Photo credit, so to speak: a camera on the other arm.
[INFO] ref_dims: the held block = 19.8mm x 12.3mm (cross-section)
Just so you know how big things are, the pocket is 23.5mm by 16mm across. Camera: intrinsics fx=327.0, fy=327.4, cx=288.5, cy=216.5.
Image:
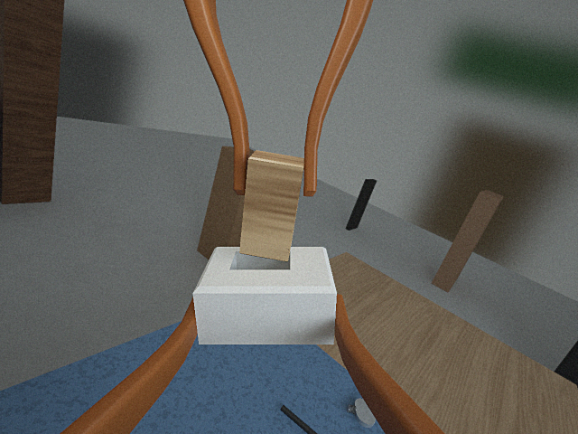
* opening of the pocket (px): (261, 260)
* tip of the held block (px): (265, 250)
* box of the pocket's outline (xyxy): [229, 251, 290, 270]
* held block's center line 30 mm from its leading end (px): (274, 183)
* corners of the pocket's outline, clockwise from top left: (235, 251), (290, 251), (290, 270), (229, 270)
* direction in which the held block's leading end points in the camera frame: [-0.14, 0.90, 0.41]
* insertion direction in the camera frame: [0.00, 0.94, 0.35]
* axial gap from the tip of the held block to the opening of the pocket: 2.1 mm
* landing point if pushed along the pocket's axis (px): (266, 255)
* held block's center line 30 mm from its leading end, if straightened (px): (264, 180)
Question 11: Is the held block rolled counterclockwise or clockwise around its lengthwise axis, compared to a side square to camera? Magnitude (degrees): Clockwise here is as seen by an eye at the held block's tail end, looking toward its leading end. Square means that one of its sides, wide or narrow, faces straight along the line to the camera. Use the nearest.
clockwise, 5 deg
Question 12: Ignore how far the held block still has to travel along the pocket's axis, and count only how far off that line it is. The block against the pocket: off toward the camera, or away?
away
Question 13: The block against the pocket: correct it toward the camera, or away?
toward the camera
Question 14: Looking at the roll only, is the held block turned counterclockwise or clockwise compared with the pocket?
clockwise
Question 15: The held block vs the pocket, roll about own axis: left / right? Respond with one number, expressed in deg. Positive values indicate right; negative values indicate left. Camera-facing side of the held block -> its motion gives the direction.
-5
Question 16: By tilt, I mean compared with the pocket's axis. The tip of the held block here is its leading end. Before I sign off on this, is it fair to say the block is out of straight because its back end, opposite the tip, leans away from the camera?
No
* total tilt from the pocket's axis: 9 deg
